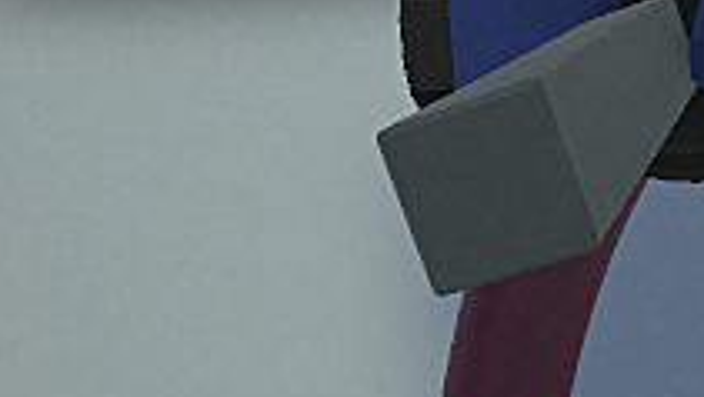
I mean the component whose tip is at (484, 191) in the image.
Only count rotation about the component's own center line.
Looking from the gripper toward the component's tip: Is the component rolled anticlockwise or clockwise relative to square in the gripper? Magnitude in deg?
16° clockwise
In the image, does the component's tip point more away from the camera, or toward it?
Toward
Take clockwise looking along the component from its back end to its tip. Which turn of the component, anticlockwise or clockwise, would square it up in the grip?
Anticlockwise
